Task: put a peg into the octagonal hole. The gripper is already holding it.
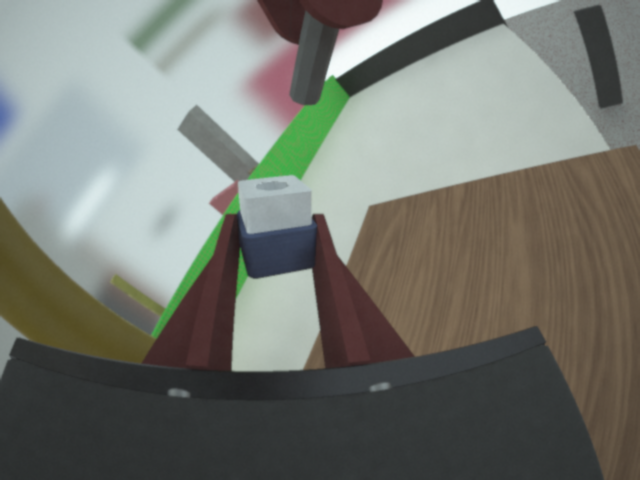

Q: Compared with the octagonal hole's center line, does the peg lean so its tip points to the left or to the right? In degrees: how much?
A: 8 degrees left
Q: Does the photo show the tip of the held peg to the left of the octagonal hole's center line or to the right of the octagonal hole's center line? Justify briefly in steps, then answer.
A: Tip at (304, 98), octagonal hole at (272, 185)
Gap along the axis ≈ 24.8 mm
Pushed straight in, it lands at (304, 182)
Its miss has a component of 32.5 px to the right
Scale that way ≈ 3.43 px/mm
Offset = 32.5 / 3.43 = 9.5 mm
So: Right
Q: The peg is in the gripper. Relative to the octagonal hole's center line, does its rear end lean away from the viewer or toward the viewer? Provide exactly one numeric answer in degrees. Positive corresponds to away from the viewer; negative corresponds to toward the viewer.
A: -34
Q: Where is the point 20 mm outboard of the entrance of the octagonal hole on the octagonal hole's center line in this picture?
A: (269, 115)
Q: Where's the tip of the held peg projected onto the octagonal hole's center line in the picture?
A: (269, 98)
